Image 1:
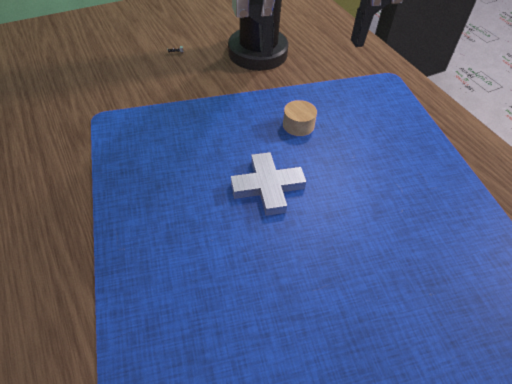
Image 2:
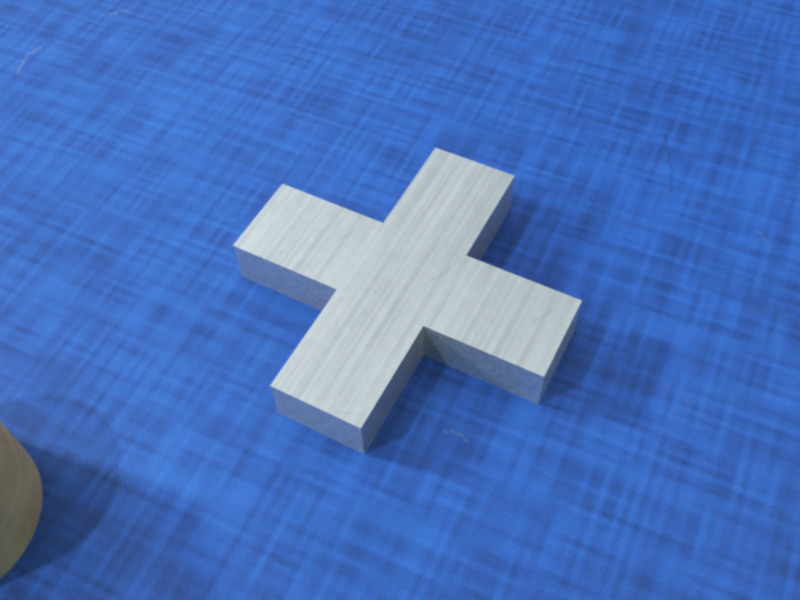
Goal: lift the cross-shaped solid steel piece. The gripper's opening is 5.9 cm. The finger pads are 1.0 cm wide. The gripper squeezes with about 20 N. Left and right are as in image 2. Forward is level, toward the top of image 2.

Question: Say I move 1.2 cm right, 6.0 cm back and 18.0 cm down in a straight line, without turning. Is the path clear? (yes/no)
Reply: yes
